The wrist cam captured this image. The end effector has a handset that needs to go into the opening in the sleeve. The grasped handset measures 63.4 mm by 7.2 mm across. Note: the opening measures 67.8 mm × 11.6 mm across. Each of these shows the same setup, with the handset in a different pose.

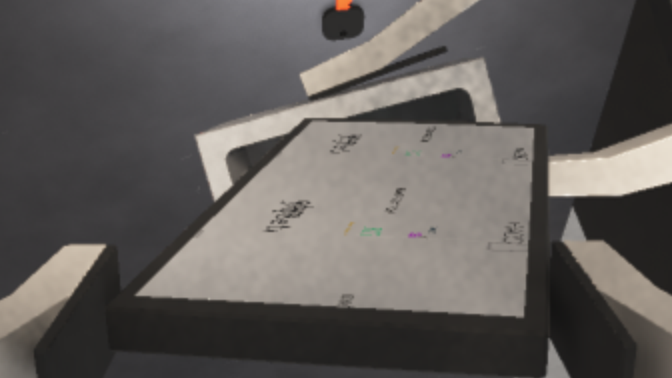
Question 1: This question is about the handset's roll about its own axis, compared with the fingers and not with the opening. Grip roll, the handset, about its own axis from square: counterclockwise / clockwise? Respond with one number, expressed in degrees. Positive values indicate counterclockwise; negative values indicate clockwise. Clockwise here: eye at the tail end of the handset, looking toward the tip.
1
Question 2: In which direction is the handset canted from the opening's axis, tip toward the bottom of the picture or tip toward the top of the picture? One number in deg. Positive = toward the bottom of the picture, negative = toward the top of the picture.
-9
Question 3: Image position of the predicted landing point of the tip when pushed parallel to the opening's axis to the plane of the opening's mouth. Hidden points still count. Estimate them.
[421, 130]
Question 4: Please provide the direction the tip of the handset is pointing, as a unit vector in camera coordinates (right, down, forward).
[0.20, -0.40, 0.90]

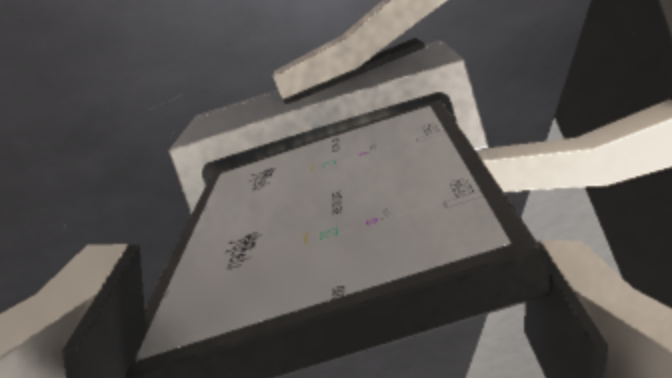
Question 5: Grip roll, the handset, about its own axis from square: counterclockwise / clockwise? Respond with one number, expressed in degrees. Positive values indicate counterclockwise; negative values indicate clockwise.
18
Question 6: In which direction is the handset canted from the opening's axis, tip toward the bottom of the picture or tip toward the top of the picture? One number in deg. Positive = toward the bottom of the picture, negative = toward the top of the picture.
0
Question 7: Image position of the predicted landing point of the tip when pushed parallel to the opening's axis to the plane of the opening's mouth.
[328, 148]
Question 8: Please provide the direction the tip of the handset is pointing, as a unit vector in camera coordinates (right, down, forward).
[0.00, -0.37, 0.93]

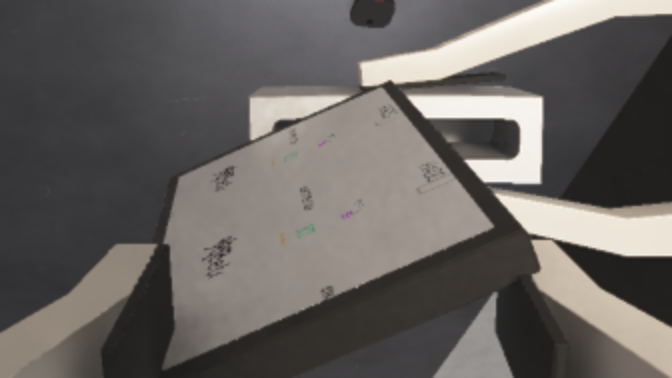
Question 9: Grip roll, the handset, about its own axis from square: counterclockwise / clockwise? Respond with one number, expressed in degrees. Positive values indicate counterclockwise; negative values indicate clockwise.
23
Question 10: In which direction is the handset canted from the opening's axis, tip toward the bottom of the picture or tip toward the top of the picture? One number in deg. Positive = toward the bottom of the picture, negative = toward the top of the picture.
-6
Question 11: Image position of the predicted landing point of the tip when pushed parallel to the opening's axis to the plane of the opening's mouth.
[286, 135]
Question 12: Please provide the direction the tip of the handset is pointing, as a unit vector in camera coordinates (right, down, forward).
[-0.09, -0.39, 0.92]

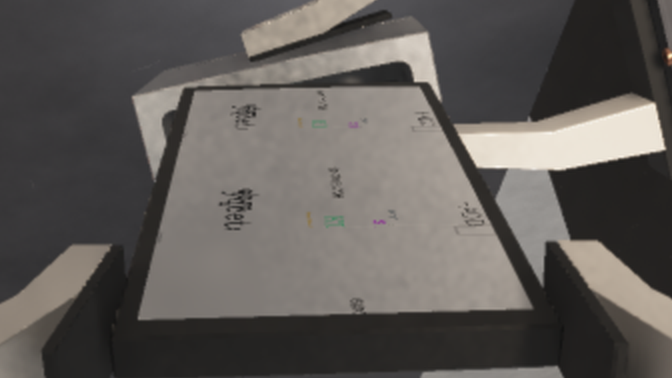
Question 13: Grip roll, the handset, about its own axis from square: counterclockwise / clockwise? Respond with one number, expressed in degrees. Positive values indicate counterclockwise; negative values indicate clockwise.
0
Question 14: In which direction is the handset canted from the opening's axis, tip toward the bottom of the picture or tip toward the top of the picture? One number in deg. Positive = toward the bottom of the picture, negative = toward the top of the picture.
-7
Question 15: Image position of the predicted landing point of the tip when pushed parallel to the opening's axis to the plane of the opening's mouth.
[307, 91]
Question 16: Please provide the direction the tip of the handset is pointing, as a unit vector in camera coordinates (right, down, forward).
[-0.06, -0.48, 0.88]

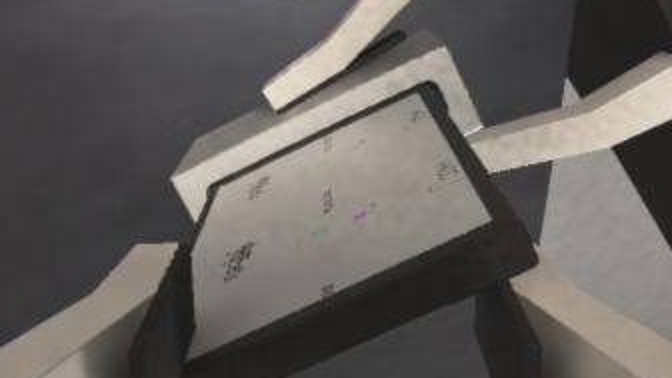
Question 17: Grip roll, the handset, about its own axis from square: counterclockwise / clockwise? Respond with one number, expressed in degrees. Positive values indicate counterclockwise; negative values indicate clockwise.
26
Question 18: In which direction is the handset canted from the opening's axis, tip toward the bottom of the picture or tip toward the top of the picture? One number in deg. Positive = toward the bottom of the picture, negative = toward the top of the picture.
0
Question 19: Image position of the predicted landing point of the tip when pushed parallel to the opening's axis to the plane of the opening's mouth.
[323, 147]
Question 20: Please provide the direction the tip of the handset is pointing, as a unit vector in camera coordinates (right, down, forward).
[-0.01, -0.37, 0.93]
